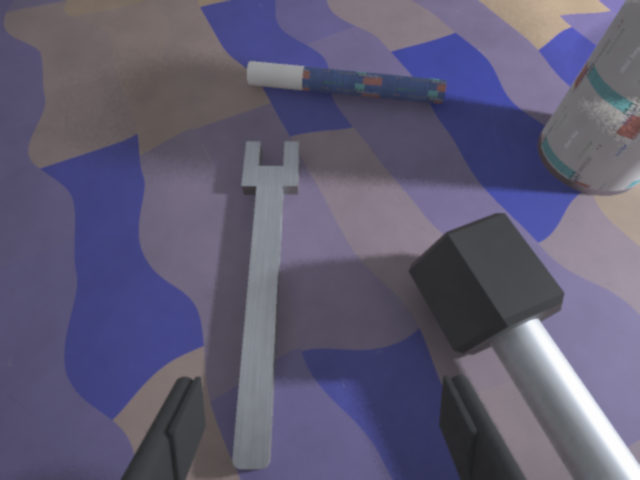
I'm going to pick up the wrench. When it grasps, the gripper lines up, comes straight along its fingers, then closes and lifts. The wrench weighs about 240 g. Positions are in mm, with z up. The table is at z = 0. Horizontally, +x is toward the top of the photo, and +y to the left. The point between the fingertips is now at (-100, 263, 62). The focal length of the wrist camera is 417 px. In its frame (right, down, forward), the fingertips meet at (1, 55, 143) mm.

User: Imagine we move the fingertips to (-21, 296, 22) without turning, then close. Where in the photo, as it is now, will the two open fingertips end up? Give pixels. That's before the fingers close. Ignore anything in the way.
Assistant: (181, 252) and (336, 251)

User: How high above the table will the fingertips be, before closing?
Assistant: 22 mm

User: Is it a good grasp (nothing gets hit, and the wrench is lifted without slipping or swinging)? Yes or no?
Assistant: No
